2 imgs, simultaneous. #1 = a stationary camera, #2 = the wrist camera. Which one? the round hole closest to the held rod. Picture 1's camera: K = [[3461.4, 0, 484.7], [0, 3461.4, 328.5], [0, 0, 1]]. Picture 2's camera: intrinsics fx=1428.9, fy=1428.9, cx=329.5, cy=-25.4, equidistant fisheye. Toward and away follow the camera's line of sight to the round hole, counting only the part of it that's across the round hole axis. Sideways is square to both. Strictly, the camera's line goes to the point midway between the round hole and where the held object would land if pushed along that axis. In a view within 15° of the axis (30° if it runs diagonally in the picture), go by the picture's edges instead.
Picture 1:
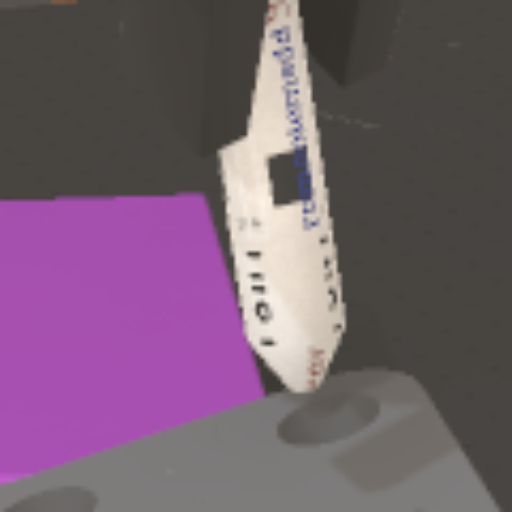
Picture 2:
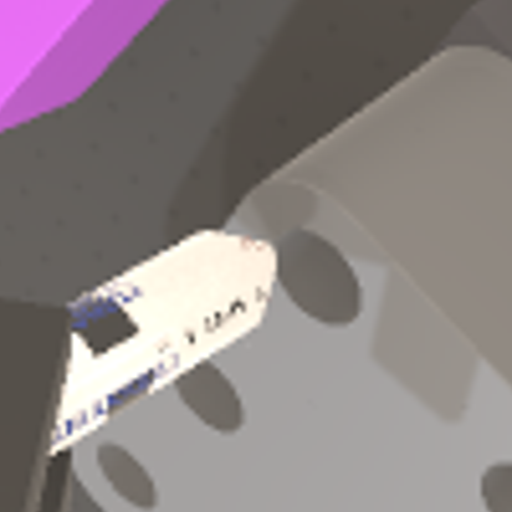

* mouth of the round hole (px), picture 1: (328, 419)
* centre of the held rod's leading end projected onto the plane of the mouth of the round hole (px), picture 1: (310, 404)
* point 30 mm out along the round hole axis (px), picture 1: (261, 188)

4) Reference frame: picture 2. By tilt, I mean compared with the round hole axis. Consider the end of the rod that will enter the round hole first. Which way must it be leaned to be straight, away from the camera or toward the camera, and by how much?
Toward the camera, 7°
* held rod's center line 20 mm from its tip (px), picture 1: (280, 225)

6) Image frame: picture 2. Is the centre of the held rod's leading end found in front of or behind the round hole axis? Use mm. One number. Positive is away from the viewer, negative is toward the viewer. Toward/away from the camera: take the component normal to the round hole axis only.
1.6

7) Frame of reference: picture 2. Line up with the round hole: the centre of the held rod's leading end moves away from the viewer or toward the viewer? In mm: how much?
toward, 1.6 mm
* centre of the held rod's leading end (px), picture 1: (304, 386)

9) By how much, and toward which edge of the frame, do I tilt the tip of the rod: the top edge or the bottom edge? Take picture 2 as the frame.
4° toward the top edge

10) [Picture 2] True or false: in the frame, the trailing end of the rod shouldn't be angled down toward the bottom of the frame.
False
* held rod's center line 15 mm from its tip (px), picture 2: (172, 312)
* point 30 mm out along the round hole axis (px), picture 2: (124, 430)
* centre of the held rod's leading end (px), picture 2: (264, 256)
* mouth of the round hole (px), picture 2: (315, 278)
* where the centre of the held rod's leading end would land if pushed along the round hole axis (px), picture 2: (278, 245)

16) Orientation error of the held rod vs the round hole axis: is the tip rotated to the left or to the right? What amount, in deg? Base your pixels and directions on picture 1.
left, 7°

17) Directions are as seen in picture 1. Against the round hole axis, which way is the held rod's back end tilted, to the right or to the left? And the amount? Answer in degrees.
right, 7°
